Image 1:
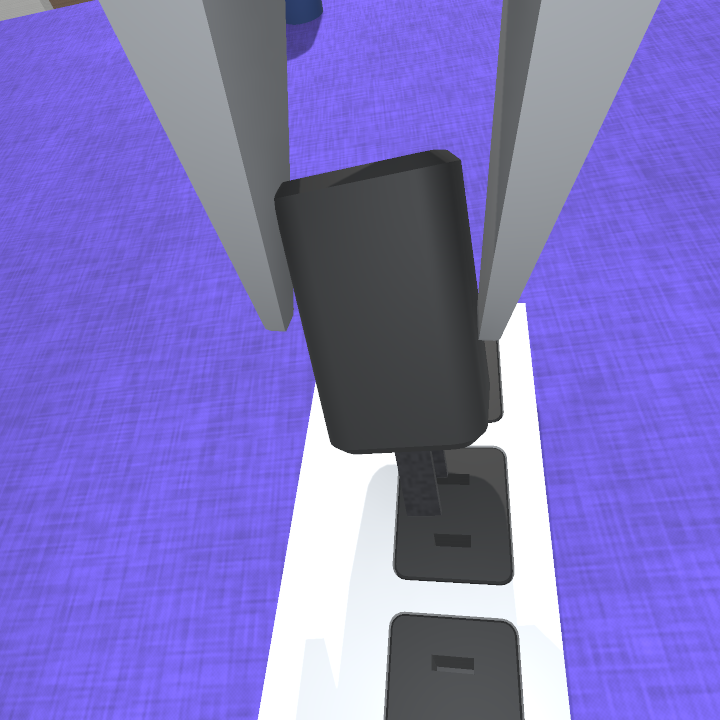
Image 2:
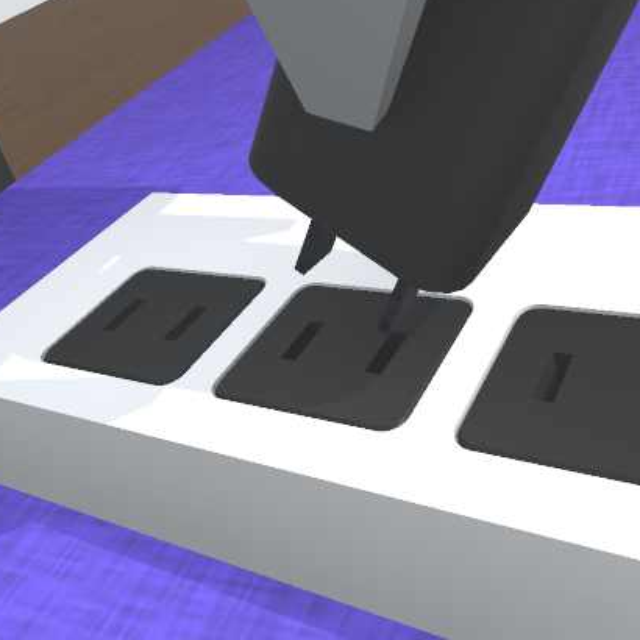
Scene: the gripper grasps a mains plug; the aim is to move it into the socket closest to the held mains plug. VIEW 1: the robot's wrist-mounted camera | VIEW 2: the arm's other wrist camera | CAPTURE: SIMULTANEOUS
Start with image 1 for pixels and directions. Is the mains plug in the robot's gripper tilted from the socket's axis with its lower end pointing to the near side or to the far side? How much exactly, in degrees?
35° to the near side

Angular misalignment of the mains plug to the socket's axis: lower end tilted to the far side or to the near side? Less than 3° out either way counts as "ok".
Near side

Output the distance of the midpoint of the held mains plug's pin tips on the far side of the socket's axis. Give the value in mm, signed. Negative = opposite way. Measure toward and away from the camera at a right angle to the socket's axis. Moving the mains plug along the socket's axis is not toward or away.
1.2

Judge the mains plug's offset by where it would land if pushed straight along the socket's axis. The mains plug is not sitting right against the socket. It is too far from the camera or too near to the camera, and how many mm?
Too far from the camera, by 1.2 mm.

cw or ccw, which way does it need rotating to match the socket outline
ccw

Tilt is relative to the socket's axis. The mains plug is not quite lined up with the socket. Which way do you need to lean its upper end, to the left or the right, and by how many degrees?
To the right, 2°

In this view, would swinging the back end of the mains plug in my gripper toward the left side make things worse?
Yes

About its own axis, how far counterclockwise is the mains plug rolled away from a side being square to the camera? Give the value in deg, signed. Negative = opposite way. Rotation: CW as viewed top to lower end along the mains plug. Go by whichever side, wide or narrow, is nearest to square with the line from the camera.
-13

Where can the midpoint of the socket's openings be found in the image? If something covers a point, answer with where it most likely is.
[452, 508]

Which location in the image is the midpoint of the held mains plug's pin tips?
[429, 495]

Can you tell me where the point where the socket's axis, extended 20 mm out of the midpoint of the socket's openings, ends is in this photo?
[448, 466]

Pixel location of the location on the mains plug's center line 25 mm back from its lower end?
[407, 377]

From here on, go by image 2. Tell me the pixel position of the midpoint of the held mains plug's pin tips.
[352, 290]

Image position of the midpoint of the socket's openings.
[343, 346]

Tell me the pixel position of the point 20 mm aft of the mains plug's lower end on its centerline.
[401, 168]

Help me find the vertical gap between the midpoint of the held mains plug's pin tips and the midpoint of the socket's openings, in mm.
5.4

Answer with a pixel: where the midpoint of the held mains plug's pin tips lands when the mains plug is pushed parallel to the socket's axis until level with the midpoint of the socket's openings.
[364, 324]

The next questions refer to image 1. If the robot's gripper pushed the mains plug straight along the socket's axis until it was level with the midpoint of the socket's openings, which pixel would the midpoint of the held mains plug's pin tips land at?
[430, 505]
